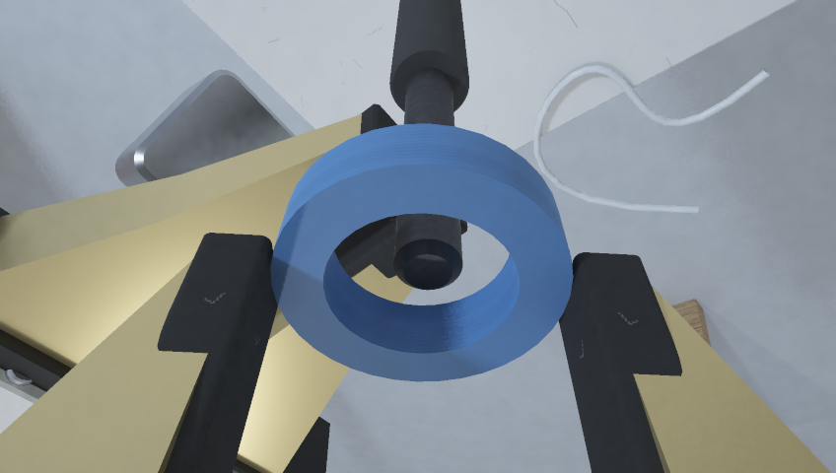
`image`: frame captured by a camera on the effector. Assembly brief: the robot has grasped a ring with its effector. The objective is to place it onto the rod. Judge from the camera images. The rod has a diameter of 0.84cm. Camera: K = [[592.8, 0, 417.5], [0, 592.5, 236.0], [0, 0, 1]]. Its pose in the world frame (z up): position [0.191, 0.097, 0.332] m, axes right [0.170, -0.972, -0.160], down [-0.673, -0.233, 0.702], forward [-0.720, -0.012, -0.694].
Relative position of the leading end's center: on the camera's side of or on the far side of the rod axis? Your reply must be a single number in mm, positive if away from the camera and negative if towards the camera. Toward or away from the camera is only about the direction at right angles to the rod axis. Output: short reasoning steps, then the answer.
Leading end at (422, 243), rod at (427, 272)
Gap along the axis ≈ 0.3 mm
Pushed straight on, it lands at (422, 241)
Its miss has a component of 31.0 px towards the camera
Scale that way ≈ 6.37 px/mm
Offset = 31.0 / 6.37 = 4.9 mm
Final answer: -4.9
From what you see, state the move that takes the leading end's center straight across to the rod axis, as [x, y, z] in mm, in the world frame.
[-4.6, -1.6, 0.4]
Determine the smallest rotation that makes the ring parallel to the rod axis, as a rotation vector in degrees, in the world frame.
[0, 0, 0]
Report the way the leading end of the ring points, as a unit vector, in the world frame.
[-0.12, 0.12, -0.99]
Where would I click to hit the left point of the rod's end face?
(403, 272)
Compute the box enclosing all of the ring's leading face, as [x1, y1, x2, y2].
[285, 122, 559, 333]
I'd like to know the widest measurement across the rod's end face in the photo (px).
49 px
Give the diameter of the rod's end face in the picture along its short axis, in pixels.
35 px
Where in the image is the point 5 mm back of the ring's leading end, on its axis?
(421, 273)
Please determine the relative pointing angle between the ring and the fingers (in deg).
0°
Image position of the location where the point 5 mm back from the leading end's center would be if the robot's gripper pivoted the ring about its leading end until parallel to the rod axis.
(421, 273)
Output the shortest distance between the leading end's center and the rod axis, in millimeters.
4.9 mm
